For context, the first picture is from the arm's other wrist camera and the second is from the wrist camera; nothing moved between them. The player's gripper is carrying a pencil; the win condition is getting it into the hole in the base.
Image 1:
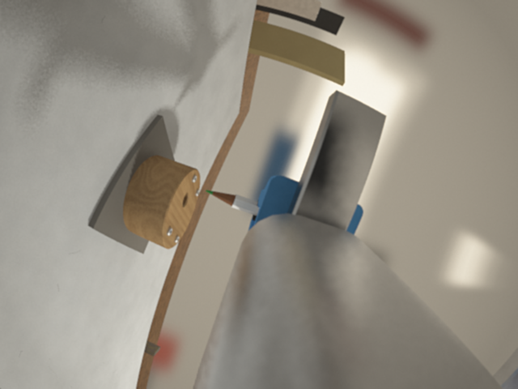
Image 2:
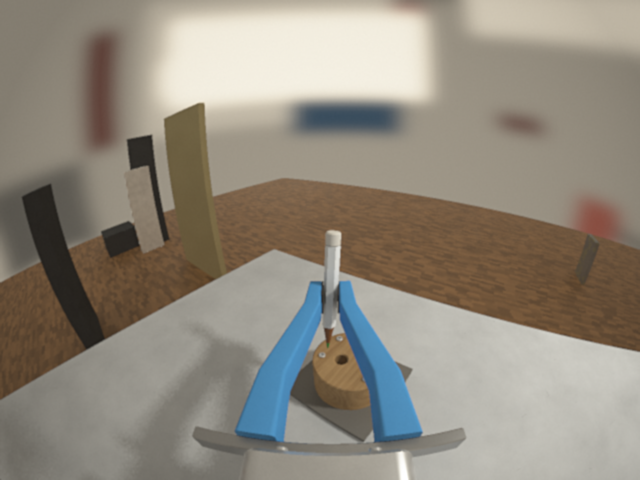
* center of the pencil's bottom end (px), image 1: [205, 190]
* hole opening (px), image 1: [186, 199]
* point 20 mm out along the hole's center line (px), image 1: [210, 208]
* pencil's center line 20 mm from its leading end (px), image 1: [231, 199]
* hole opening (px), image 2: [341, 359]
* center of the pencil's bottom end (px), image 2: [327, 347]
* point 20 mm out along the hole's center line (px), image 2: [341, 343]
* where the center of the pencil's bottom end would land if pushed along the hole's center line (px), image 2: [327, 357]
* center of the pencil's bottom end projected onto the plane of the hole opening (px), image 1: [190, 184]

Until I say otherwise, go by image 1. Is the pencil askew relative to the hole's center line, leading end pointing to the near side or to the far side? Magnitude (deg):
12° to the near side

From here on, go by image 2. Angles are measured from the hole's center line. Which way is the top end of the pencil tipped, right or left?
It's tipped right.

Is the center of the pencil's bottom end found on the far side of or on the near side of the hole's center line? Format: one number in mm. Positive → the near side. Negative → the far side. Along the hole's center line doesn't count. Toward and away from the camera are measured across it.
-1.9

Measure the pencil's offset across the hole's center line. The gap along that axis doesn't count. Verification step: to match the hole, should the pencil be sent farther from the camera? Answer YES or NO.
NO

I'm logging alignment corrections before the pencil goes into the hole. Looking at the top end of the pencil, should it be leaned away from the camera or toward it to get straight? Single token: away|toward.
toward

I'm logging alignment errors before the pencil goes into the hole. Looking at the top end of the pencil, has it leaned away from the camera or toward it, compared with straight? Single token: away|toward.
away

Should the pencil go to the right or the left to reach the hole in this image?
The right

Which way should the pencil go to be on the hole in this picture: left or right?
right
